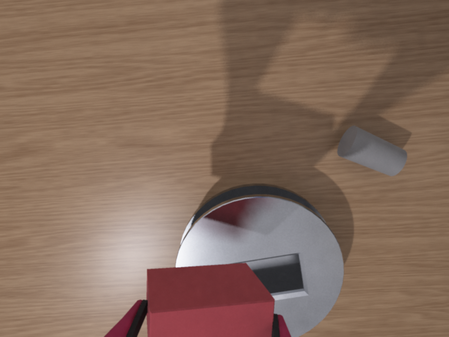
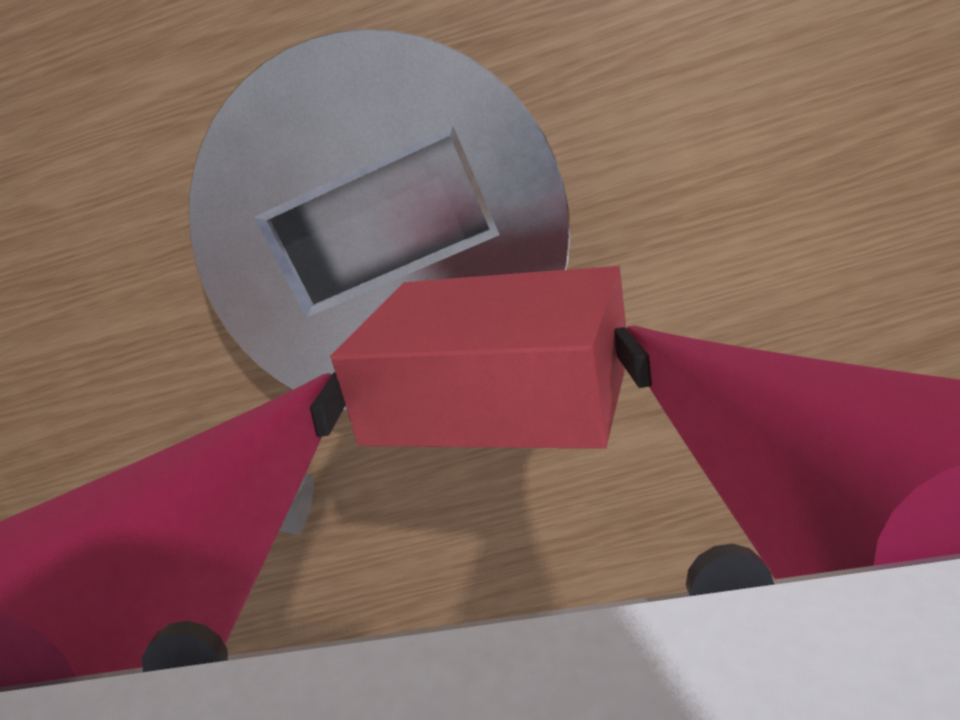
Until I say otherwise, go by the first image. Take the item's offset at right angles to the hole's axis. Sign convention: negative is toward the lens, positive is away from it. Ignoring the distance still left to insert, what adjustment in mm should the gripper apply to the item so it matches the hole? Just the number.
23.0

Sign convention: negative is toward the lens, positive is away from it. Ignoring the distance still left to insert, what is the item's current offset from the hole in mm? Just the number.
-23.0

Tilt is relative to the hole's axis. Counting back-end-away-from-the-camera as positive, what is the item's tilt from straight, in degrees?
-7 degrees

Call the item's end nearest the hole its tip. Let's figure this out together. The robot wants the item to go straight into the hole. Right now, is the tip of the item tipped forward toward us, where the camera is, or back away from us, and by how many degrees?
Back away from us, 7 degrees.

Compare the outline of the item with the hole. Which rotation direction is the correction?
Counterclockwise

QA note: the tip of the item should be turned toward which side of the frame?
Right

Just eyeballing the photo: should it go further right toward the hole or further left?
It should go further right.

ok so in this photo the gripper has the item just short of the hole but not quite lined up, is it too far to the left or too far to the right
too far to the left

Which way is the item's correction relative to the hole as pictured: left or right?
Right
